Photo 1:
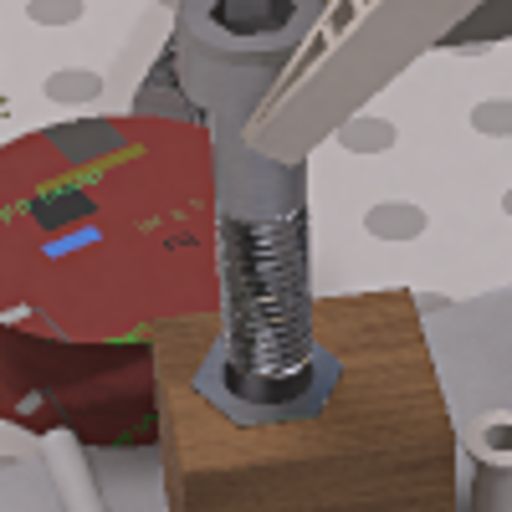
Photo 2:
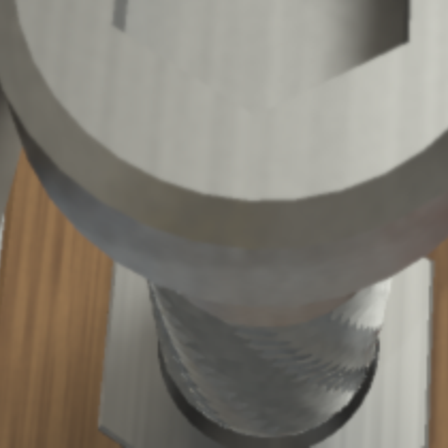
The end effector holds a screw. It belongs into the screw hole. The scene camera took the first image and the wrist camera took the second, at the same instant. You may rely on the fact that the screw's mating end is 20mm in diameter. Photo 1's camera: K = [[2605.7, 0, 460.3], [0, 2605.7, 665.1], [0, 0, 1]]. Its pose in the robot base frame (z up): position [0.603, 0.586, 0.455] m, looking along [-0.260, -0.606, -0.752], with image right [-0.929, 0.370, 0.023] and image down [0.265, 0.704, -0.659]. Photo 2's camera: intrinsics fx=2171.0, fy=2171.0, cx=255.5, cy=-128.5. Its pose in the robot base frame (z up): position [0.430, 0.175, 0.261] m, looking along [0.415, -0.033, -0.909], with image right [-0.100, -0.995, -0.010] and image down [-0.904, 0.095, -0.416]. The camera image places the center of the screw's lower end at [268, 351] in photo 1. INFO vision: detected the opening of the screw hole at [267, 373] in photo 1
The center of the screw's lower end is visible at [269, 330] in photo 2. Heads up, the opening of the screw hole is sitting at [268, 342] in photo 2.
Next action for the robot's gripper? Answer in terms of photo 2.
It's lined up and straight, so slide it straight in.
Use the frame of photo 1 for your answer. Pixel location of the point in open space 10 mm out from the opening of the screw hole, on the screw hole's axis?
[266, 339]
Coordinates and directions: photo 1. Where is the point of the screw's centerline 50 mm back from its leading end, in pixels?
[260, 170]
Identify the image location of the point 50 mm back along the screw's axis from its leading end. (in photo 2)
[267, 168]
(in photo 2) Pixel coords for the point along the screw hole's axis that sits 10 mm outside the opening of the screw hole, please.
[267, 317]
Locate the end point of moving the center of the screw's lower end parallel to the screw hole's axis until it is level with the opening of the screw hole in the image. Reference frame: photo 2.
[269, 345]
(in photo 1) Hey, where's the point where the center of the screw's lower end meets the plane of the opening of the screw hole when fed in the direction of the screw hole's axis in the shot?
[269, 372]
